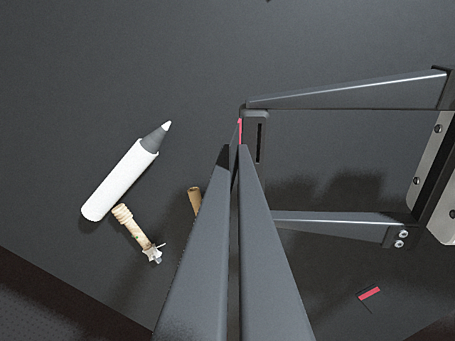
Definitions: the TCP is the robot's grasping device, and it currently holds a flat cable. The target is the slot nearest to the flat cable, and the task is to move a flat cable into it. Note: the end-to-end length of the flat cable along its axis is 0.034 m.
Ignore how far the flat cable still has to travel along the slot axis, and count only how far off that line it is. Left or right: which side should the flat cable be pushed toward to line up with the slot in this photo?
right
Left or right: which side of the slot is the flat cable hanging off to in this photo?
left
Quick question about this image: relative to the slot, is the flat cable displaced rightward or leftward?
It's displaced leftward.
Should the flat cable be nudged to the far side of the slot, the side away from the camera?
Yes
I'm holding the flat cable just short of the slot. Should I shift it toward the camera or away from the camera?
I should shift it away from the camera.
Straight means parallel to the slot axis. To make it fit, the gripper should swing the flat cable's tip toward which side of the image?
Left
